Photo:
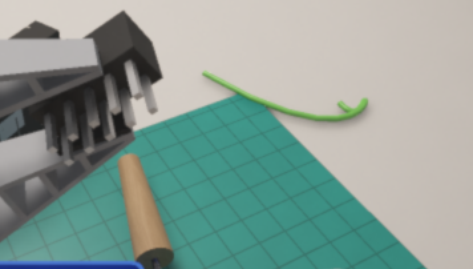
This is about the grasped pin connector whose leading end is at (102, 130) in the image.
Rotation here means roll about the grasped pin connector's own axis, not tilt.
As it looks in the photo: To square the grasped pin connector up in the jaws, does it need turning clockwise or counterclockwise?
Clockwise
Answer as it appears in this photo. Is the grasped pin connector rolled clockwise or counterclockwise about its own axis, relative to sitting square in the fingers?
Counterclockwise
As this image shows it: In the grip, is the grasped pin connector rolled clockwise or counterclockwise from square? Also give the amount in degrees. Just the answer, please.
16.9° counterclockwise
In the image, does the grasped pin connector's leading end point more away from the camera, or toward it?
Toward
